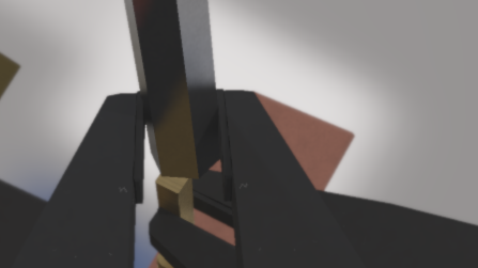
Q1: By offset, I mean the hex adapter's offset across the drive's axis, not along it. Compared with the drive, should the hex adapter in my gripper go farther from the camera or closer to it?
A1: It should go farther from the camera.
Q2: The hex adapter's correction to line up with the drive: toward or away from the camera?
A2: Away
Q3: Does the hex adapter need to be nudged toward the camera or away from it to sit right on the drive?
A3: Away from it
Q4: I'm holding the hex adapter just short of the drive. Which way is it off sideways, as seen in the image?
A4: Right.
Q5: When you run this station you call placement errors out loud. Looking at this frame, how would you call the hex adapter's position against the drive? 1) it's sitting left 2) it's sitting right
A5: 2
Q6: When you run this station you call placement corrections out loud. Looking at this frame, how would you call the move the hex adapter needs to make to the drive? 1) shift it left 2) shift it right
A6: 1
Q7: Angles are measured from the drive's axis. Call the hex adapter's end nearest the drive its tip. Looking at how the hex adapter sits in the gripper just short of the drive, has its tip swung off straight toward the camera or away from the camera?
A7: Its tip has swung 14° toward the camera.
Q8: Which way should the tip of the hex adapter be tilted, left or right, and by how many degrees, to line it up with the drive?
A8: Left, 3 degrees
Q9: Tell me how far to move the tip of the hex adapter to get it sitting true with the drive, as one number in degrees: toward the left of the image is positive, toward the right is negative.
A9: 3°
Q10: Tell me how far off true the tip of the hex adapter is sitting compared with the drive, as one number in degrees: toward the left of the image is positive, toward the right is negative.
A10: -3°
